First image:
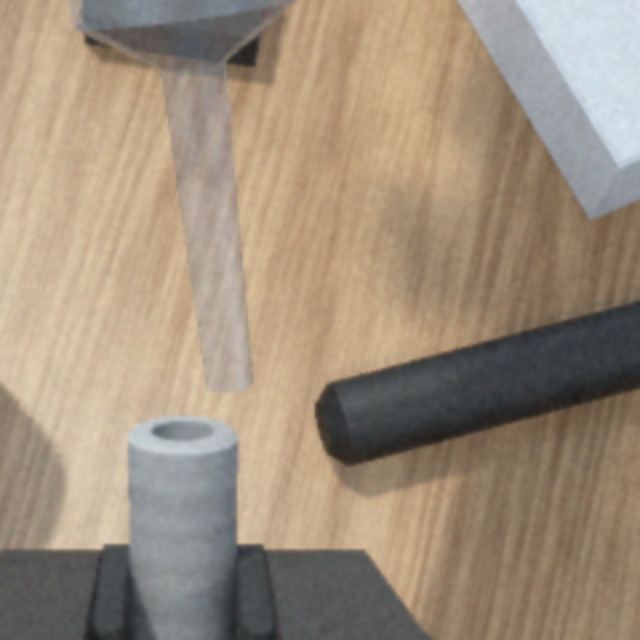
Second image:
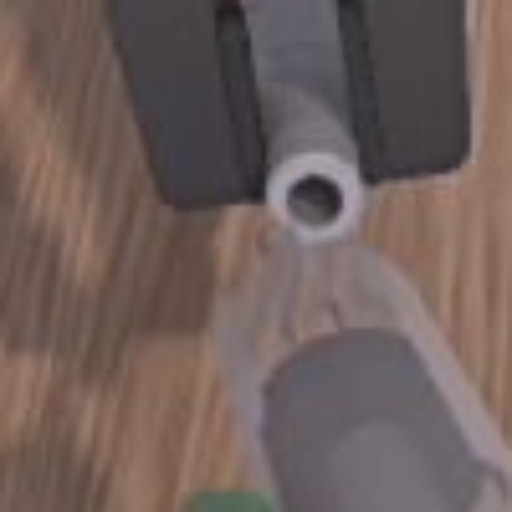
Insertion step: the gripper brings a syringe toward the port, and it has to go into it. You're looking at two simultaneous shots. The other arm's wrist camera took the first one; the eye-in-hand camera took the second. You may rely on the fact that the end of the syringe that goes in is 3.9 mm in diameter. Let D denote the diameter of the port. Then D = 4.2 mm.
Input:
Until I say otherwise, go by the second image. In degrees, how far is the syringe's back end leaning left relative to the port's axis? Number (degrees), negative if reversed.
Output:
-7
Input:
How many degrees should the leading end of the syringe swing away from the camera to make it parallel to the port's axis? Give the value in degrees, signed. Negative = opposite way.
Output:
-2
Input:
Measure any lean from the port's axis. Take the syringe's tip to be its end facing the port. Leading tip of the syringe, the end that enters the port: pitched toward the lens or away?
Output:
Away
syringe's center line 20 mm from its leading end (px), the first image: [192, 63]
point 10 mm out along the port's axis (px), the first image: [182, 277]
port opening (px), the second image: [314, 201]
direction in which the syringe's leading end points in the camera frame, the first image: [0.12, 0.89, 0.43]
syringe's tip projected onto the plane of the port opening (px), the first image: [229, 423]
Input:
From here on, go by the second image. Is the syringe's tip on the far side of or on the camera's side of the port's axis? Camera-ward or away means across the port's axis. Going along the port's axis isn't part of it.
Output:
far side
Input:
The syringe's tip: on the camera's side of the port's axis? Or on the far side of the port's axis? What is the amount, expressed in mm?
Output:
far side, 2 mm
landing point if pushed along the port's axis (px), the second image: [276, 227]
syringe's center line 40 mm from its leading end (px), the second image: [363, 440]
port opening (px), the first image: [183, 430]
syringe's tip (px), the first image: [229, 384]
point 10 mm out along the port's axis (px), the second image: [316, 245]
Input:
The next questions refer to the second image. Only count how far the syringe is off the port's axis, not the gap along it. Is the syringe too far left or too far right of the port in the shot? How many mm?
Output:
Left, 3 mm
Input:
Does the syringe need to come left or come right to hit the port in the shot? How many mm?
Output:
Right, 3 mm
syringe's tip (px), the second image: [276, 239]
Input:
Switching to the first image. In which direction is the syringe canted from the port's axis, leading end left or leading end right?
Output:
right
